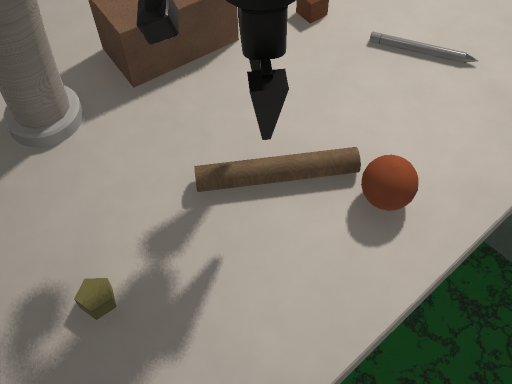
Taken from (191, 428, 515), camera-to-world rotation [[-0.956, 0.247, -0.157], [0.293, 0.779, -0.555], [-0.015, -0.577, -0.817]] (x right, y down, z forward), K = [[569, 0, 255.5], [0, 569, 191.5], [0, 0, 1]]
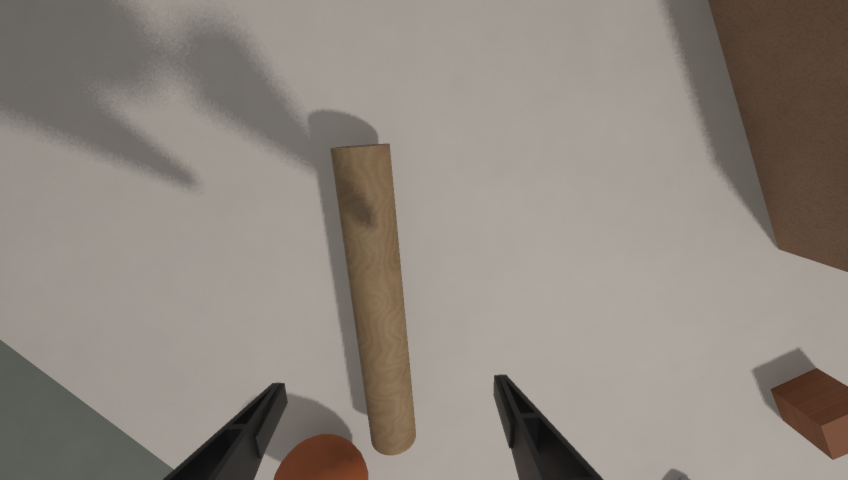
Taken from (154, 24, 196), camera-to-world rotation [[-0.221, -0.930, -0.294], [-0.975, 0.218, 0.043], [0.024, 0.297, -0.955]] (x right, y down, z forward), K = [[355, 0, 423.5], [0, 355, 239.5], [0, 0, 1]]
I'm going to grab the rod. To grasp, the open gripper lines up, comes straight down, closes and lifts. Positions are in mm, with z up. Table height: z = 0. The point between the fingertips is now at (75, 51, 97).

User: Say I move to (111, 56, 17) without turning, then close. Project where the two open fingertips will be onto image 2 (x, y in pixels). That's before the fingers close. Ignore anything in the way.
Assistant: (306, 230) and (439, 226)

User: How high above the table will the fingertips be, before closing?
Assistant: 17 mm

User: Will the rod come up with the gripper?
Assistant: Yes

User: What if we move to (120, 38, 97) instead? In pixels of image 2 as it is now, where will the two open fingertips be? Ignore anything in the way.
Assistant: (277, 260) and (511, 253)

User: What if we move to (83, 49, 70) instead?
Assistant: (306, 328) and (479, 322)

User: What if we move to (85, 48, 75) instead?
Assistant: (305, 328) and (484, 322)

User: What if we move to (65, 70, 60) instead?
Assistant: (282, 360) and (437, 355)

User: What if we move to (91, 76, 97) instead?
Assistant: (195, 367) and (409, 359)

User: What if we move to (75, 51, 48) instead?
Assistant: (323, 317) and (471, 312)

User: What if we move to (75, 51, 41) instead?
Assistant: (326, 310) and (469, 305)
